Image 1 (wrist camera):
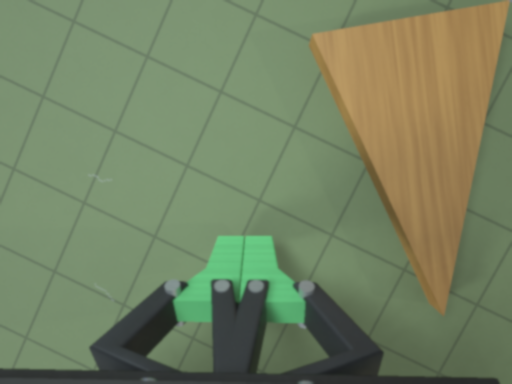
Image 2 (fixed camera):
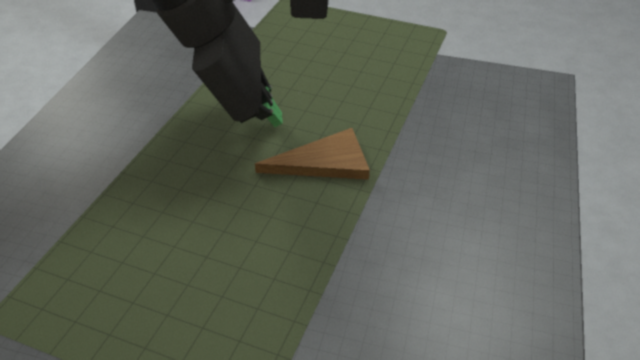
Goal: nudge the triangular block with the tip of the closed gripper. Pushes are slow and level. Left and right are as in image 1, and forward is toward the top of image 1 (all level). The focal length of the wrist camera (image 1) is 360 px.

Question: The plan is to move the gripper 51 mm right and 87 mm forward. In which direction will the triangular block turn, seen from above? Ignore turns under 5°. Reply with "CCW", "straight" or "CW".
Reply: CW
